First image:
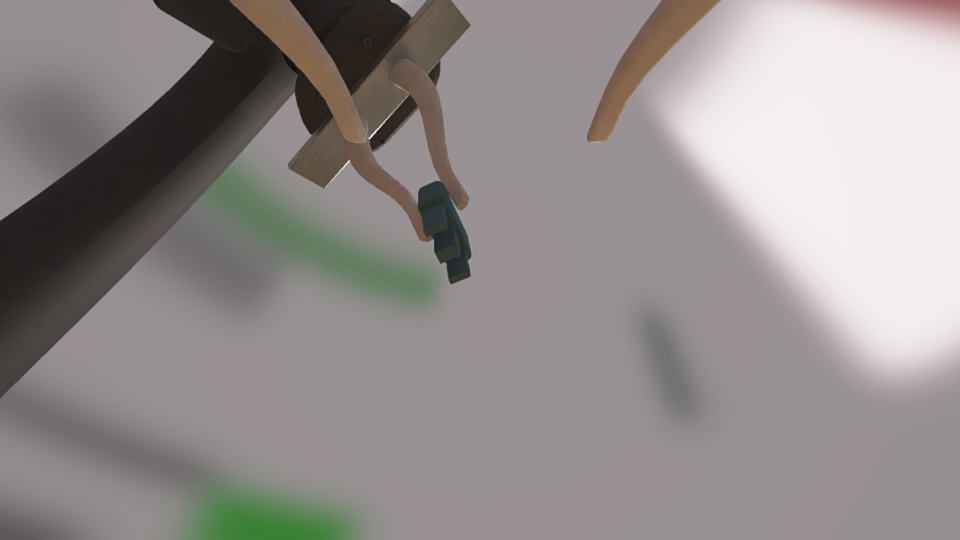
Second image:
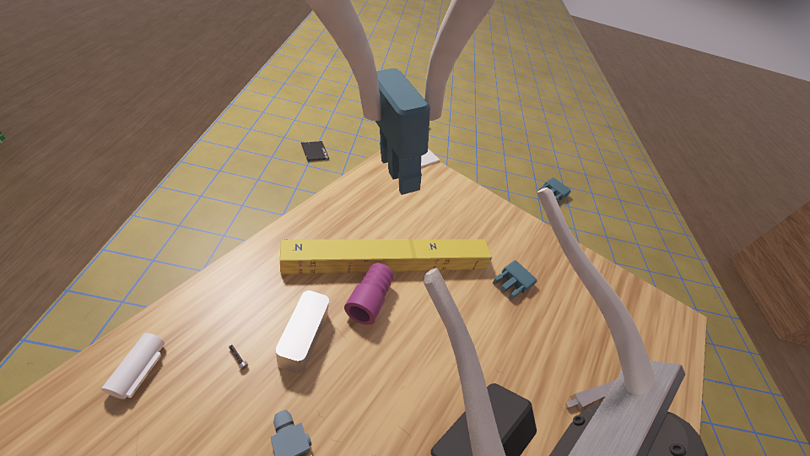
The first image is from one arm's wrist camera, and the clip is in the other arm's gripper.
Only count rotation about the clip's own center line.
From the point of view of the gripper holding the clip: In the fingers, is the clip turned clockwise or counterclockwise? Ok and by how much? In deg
counterclockwise, 21.9°
